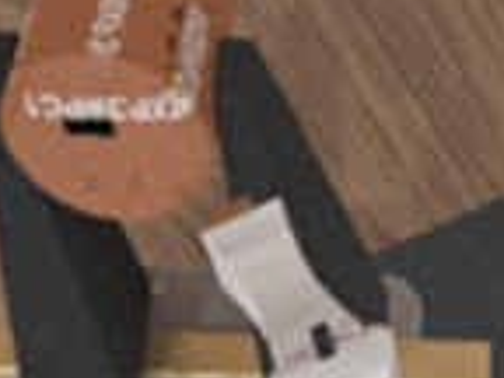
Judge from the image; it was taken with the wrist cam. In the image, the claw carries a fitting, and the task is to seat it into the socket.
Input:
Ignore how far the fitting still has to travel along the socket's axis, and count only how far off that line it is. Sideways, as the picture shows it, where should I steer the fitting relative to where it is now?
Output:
Further left

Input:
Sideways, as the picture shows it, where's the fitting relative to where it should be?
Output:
Too far right

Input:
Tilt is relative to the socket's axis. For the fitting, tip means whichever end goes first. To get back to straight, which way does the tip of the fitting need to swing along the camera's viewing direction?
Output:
Toward the camera

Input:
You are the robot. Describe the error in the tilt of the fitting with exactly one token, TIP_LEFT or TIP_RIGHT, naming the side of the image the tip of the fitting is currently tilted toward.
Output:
TIP_LEFT
